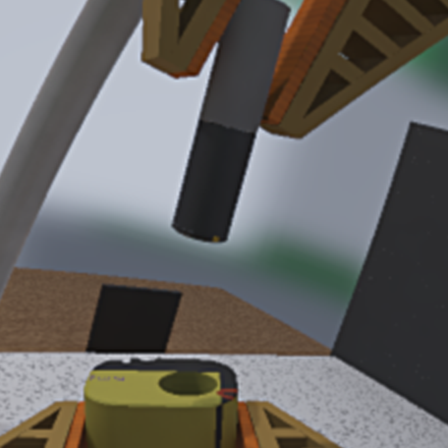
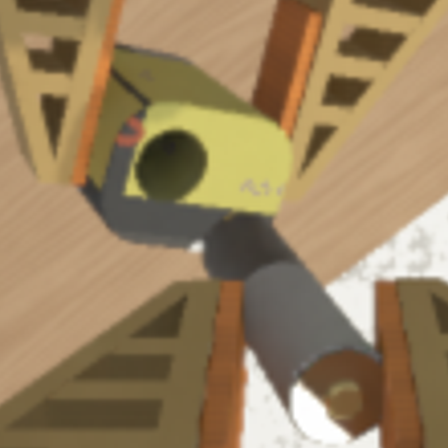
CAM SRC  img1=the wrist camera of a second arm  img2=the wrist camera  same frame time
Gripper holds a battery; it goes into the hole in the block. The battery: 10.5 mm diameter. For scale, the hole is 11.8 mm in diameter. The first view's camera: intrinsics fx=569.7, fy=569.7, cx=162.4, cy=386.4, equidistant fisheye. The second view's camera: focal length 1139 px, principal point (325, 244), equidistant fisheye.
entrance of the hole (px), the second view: (171, 166)
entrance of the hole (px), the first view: (188, 383)

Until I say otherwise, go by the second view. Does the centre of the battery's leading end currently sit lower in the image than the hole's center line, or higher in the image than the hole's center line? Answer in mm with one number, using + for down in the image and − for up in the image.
0
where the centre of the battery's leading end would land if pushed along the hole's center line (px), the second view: (160, 169)
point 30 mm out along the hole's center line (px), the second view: (255, 247)
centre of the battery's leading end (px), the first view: (199, 234)
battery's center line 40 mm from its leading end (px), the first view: (256, 20)

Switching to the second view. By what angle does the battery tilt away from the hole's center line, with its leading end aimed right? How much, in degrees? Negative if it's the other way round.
11

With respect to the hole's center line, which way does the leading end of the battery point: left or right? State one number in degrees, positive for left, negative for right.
-11
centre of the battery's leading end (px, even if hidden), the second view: (240, 250)
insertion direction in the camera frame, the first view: [0.00, 0.91, 0.42]
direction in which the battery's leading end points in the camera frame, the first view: [-0.23, 0.84, 0.49]

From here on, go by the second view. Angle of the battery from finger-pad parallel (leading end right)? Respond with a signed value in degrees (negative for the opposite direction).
-15
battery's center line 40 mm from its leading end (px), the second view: (329, 379)
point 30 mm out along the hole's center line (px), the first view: (190, 231)
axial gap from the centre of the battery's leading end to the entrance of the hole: 29 mm

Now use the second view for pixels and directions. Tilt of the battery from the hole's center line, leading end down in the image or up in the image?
down

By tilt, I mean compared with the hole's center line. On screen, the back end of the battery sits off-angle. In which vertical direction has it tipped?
Up
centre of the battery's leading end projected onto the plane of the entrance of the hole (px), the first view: (196, 381)

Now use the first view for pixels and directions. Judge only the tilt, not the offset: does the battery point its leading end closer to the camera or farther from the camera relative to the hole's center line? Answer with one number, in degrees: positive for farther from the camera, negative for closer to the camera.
4

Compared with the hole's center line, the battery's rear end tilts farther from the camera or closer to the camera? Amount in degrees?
closer, 4°
